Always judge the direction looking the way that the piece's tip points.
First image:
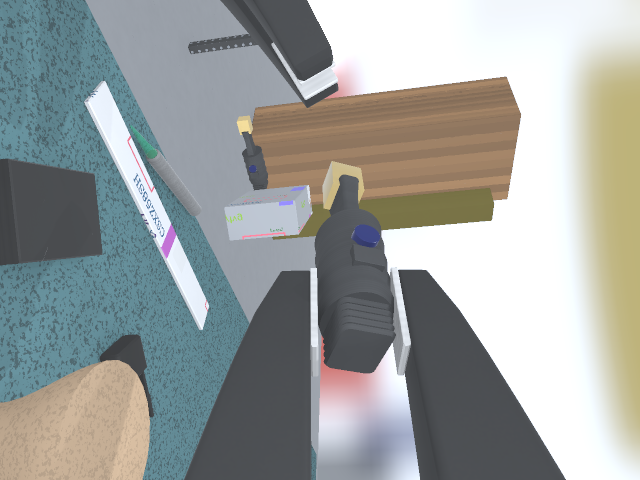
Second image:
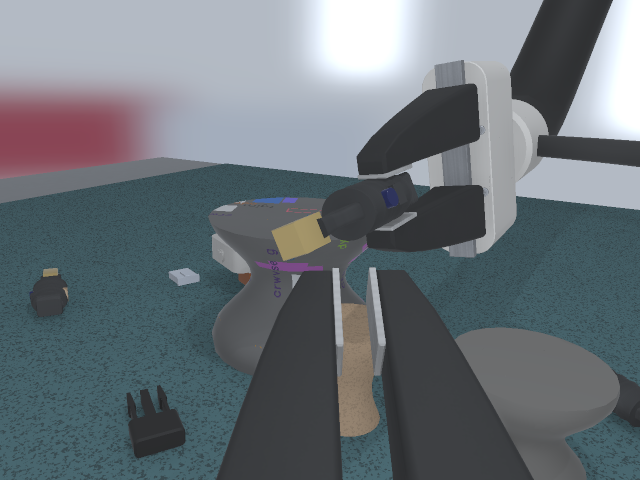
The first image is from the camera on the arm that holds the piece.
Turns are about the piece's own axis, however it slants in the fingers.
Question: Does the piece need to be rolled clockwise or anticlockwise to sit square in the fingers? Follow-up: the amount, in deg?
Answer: 17° anticlockwise
